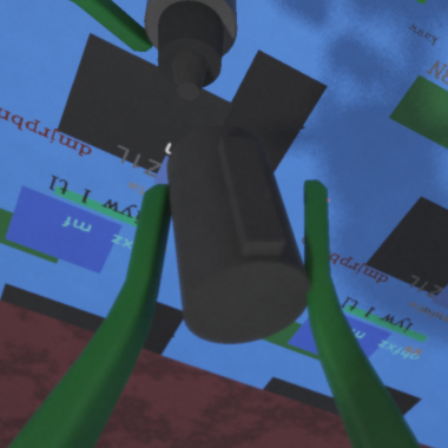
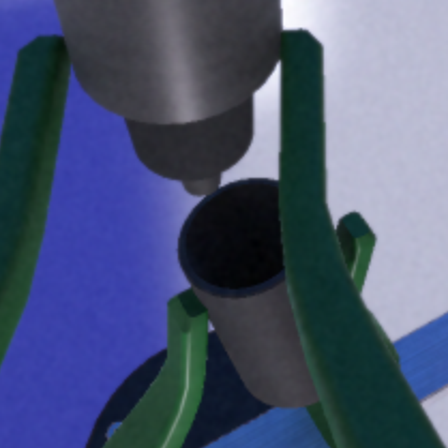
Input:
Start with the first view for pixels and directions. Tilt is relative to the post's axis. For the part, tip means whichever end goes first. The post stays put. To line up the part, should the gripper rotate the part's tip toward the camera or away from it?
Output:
Rotate the tip 7° toward the camera.
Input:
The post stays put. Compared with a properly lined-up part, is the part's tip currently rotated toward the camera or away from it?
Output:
The tip is rotated 7° away from the camera.
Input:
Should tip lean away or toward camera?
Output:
toward
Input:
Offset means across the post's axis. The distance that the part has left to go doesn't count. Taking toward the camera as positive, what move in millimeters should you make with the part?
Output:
1.5 mm
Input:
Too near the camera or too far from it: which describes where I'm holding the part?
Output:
Too far from it.
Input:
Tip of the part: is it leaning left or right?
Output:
Left.
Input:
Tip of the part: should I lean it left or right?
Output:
Right.
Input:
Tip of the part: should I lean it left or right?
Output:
Right.
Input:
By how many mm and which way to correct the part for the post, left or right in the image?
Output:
5.8 mm left
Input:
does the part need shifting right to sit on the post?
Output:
no
